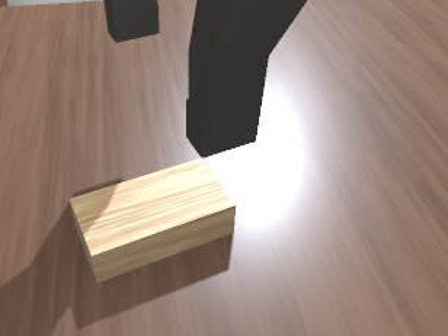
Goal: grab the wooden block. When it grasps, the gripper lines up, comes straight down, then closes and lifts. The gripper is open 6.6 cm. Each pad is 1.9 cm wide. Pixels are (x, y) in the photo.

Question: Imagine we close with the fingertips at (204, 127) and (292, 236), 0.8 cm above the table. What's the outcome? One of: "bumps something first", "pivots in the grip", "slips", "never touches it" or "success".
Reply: never touches it
